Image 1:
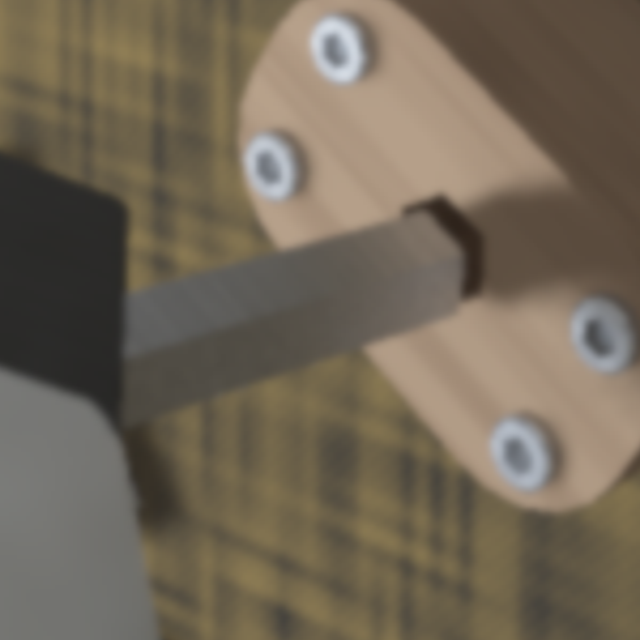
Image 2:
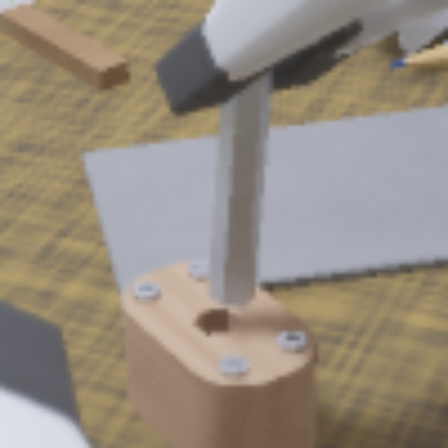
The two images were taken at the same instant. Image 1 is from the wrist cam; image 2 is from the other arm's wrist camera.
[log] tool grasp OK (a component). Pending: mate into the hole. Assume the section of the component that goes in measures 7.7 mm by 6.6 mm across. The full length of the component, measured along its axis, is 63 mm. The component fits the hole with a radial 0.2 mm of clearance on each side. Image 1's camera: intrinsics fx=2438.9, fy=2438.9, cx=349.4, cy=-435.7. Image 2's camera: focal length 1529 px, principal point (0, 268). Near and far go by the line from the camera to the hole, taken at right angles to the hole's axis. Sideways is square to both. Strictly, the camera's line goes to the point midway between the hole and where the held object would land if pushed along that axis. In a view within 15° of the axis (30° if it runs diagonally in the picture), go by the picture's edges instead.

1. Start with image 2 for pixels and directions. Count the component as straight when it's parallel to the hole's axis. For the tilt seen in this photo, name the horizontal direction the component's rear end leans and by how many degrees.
Right, 4°
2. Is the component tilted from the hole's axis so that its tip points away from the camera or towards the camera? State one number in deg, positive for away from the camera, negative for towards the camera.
-5
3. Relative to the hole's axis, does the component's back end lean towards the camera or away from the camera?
away
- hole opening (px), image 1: (441, 251)
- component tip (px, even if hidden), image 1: (423, 268)
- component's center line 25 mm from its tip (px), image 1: (153, 352)
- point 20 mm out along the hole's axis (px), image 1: (231, 347)
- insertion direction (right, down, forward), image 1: [0.65, -0.07, 0.76]
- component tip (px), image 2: (231, 299)
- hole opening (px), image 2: (216, 322)
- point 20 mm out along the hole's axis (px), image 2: (214, 219)
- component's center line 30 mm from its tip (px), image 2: (243, 129)
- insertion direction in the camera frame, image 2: [0.09, 0.83, 0.55]
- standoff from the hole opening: 4.7 mm
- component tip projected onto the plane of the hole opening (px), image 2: (231, 322)
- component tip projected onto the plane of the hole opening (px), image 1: (468, 247)
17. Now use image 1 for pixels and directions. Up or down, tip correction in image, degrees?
Up 5°
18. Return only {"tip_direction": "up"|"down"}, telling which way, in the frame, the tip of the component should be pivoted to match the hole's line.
{"tip_direction": "up"}
